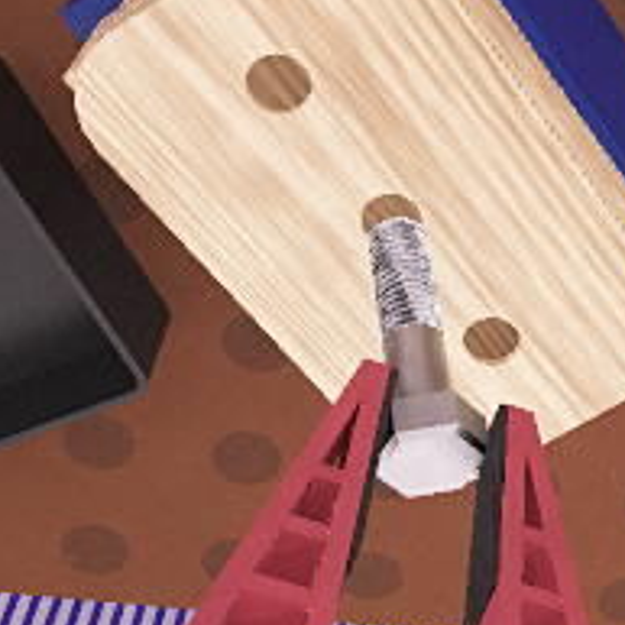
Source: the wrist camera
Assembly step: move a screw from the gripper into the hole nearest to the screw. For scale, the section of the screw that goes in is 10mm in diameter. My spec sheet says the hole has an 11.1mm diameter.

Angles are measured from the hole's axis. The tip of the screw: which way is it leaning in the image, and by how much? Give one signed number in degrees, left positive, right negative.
10.0°
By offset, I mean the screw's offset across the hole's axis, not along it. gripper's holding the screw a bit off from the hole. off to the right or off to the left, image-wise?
to the right
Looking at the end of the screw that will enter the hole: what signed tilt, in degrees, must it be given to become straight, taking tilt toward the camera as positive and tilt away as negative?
-13.4°
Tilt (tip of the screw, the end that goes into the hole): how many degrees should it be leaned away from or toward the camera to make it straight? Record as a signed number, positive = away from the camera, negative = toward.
13.4°
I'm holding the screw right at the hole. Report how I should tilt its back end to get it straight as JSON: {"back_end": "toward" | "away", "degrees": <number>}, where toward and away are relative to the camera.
{"back_end": "toward", "degrees": 13.4}
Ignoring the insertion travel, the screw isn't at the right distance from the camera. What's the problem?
It's too close to the camera.
